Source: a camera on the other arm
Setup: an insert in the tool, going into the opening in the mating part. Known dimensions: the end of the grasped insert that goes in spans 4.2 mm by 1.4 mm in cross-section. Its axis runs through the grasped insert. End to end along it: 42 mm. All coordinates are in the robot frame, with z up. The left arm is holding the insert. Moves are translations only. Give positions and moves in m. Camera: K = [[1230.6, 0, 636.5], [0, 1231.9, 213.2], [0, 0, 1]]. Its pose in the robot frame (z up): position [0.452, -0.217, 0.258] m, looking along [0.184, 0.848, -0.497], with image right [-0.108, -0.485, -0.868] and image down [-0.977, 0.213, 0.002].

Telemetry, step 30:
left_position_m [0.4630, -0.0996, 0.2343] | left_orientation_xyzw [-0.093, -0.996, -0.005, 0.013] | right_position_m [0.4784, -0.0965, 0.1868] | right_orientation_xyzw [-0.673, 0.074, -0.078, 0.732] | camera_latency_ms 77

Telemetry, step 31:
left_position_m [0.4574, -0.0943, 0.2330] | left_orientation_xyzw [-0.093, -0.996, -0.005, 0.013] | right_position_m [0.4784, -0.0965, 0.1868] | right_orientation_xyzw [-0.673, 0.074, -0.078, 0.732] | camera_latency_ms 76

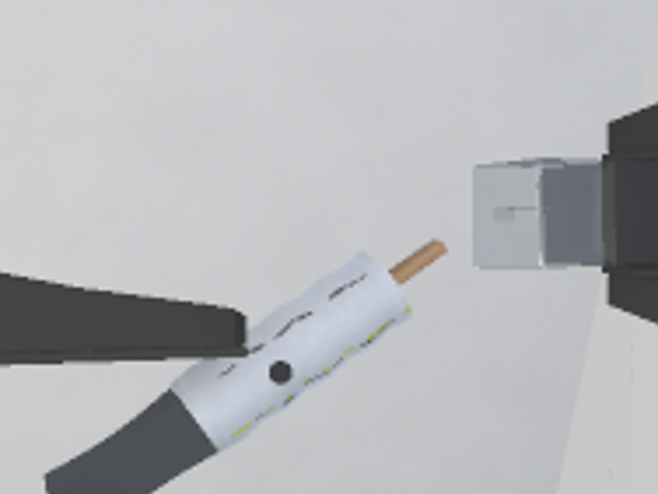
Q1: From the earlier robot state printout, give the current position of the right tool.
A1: [0.4784, -0.0965, 0.1868]
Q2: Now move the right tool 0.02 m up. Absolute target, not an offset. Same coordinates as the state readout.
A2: [0.4784, -0.0965, 0.2068]
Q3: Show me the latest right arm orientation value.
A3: [-0.673, 0.074, -0.078, 0.732]
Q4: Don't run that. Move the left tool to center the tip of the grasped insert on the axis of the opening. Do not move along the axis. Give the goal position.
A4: [0.4608, -0.0939, 0.2331]
